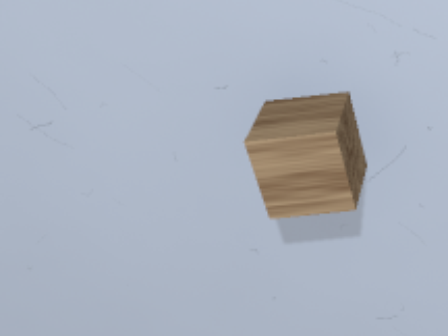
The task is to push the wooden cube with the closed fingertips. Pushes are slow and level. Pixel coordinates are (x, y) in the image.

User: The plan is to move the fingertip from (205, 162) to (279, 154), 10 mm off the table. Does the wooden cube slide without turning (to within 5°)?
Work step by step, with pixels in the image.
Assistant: In the image, it goes mostly right.
The center of mass is at (309, 154).
The push's line passes through the center of mass.
Pushing right, through the center of mass, slides it with almost no turn.
Answer: Yes.
